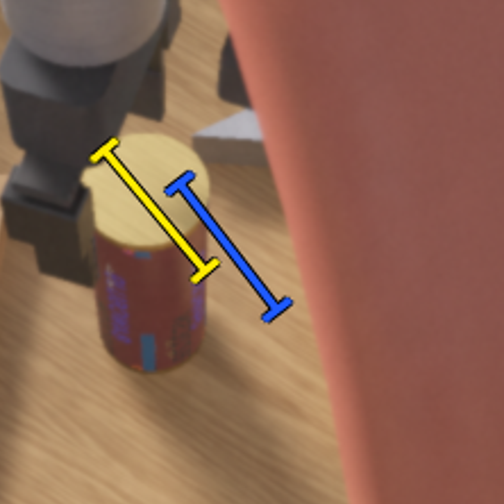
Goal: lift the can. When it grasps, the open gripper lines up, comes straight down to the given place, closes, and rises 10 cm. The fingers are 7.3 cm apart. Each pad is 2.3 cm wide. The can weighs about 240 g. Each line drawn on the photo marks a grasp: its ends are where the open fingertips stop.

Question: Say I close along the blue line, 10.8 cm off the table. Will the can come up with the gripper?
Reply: No.
